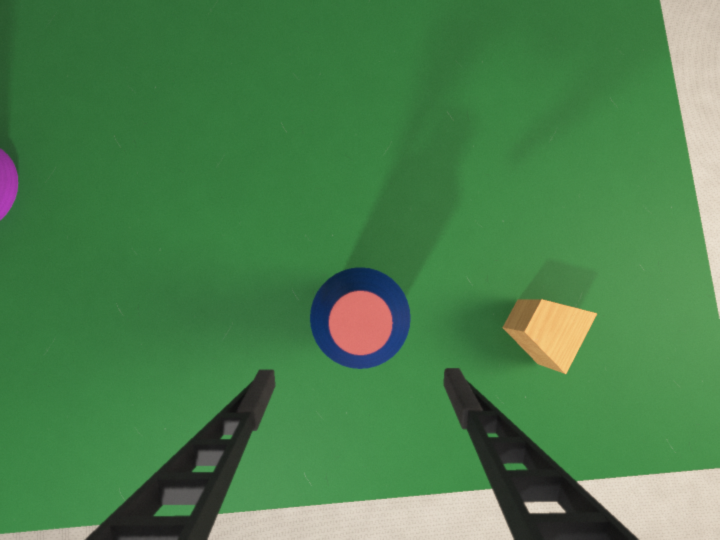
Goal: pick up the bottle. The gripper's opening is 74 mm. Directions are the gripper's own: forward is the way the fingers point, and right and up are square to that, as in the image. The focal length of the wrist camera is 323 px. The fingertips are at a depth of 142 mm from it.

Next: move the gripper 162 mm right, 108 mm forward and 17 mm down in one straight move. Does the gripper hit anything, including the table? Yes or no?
Yes

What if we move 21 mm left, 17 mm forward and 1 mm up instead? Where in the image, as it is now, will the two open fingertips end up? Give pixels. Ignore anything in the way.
(241, 357) and (393, 356)

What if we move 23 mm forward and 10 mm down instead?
(287, 369) and (431, 368)

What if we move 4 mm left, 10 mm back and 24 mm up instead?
(254, 337) and (443, 336)

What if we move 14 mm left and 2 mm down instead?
(243, 381) and (411, 380)

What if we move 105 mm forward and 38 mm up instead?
(307, 248) and (409, 248)

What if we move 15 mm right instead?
(309, 377) and (477, 376)

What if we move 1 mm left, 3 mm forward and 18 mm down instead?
(277, 408) and (437, 407)

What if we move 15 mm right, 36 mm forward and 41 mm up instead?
(315, 266) and (459, 266)
